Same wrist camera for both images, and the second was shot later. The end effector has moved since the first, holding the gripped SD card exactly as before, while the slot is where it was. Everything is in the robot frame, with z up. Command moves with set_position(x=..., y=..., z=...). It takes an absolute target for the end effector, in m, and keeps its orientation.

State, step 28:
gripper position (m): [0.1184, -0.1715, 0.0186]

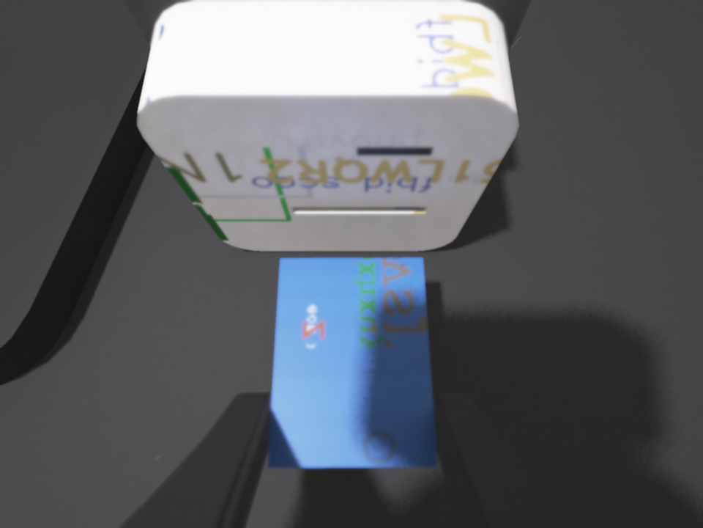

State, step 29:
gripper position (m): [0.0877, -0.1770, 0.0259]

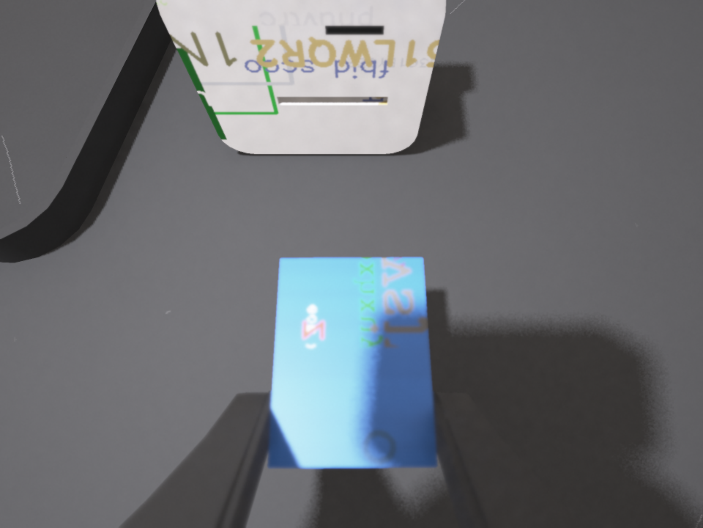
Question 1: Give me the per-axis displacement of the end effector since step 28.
[-0.0307, -0.0055, 0.0073]
